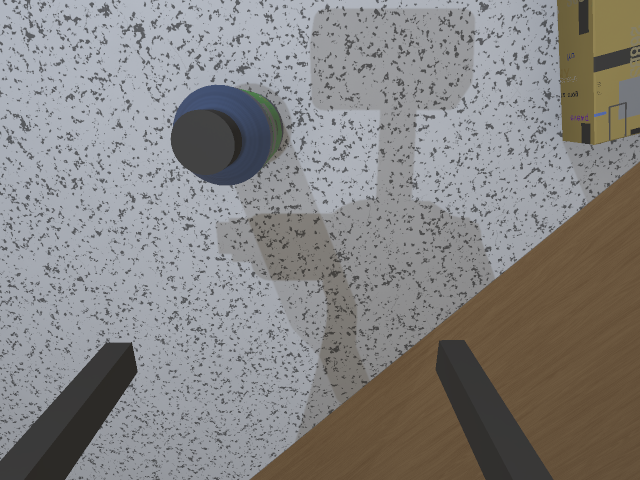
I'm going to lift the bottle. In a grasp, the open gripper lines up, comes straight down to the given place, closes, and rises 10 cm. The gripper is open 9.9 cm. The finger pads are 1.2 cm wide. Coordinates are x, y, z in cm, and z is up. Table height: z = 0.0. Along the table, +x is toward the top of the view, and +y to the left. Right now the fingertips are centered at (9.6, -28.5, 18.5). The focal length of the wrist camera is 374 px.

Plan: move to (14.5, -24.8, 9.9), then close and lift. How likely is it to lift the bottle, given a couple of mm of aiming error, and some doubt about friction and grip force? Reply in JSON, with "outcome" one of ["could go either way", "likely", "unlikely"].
{"outcome": "could go either way"}

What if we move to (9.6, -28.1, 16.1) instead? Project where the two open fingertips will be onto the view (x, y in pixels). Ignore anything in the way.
(153, 319) and (409, 317)

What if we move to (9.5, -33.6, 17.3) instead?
(292, 336) and (566, 334)

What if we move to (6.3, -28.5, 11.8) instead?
(203, 329) and (391, 328)

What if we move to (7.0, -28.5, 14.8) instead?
(182, 354) and (406, 352)

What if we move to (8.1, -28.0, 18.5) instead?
(126, 392) and (417, 390)

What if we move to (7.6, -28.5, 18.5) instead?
(144, 404) and (431, 402)

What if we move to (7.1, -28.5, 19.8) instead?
(129, 449) and (441, 446)

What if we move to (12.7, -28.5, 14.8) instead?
(164, 231) and (416, 230)
